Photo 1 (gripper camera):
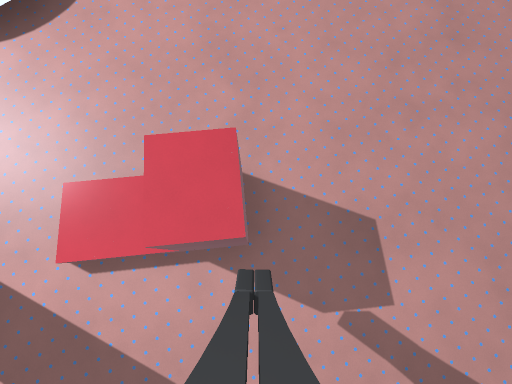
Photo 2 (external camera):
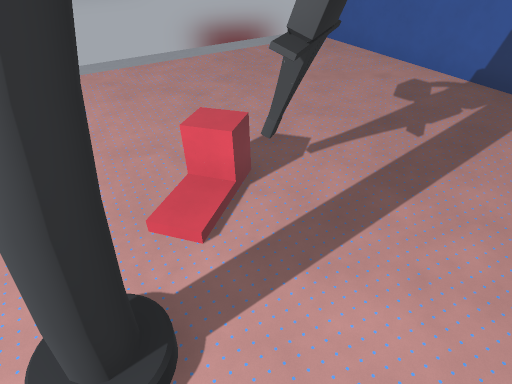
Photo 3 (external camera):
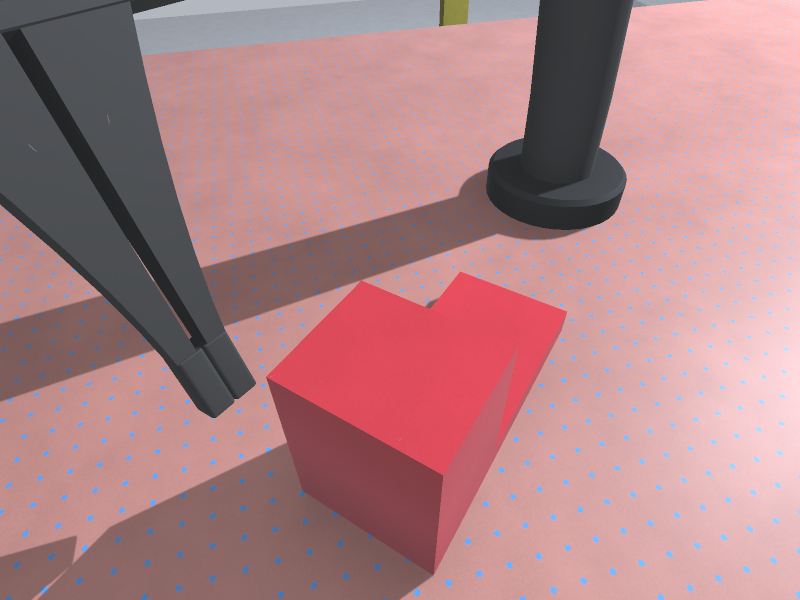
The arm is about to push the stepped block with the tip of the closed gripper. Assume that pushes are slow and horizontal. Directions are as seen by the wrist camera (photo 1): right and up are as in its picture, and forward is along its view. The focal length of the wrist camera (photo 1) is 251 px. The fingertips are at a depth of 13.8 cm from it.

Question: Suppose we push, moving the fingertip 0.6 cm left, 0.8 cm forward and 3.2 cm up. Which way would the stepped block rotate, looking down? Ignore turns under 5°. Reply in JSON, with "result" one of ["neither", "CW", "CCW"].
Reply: {"result": "CCW"}

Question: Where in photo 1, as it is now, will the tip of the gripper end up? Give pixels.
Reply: (244, 220)

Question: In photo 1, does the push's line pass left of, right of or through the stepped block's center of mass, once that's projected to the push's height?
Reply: Right of it

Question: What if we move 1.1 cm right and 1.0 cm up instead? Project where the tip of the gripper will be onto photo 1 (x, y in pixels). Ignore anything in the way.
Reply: (274, 261)

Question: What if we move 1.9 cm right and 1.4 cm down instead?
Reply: (289, 304)
